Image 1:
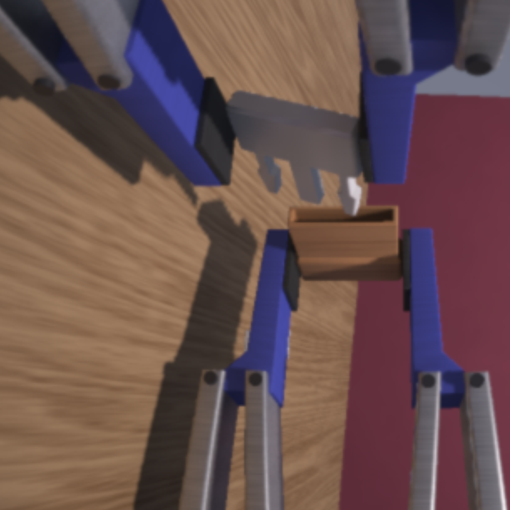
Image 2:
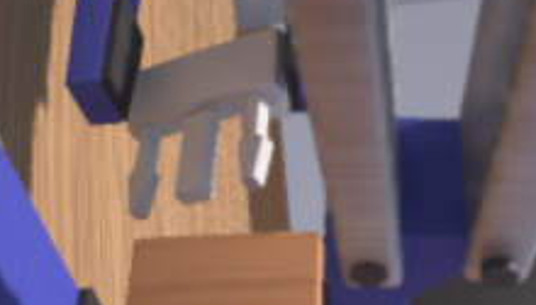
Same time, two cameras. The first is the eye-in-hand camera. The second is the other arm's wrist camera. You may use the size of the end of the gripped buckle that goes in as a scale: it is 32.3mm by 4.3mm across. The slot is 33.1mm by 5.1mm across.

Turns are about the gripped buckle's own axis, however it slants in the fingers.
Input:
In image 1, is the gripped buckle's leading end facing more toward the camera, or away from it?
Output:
Away
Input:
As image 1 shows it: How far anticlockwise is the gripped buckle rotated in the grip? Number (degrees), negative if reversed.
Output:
-18
